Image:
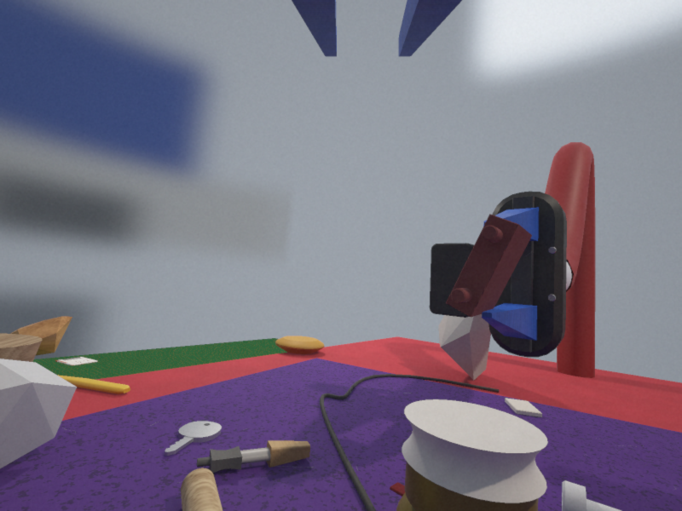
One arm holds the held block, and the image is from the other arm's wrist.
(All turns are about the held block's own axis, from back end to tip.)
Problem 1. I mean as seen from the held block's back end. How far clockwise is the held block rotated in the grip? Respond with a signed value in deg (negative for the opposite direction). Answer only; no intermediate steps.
-24

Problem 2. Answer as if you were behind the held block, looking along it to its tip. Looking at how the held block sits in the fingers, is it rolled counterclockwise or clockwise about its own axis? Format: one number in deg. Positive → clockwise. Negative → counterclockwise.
-24
